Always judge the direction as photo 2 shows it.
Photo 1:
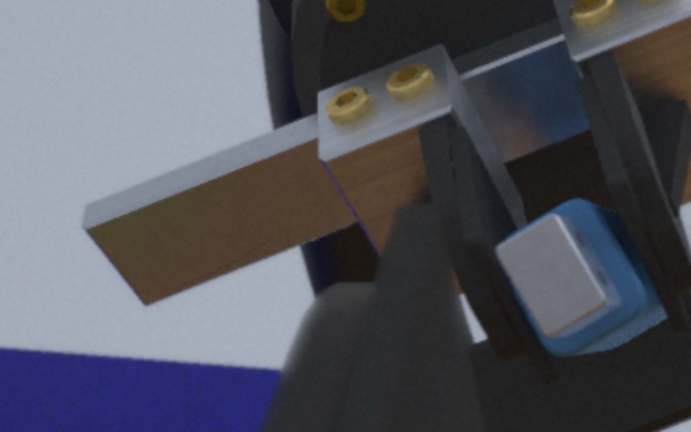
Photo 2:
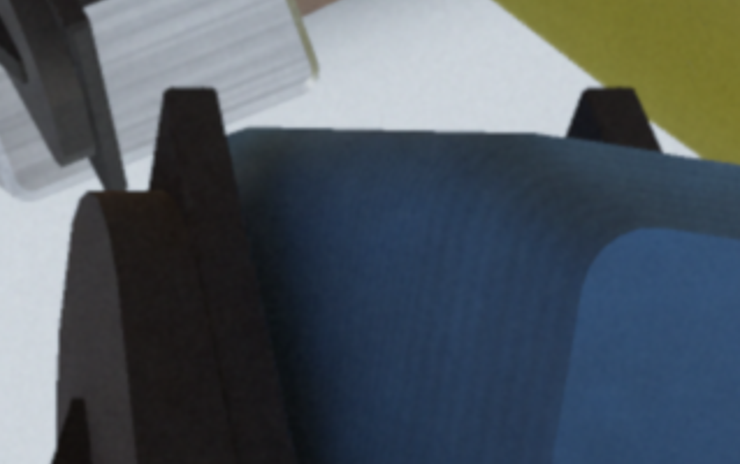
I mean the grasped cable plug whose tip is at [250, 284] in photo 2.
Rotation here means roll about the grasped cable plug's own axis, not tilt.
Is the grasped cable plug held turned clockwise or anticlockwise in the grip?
Clockwise
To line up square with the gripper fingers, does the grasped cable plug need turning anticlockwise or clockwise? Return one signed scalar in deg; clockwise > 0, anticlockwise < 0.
-9
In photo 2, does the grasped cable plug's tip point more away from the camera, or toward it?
Away
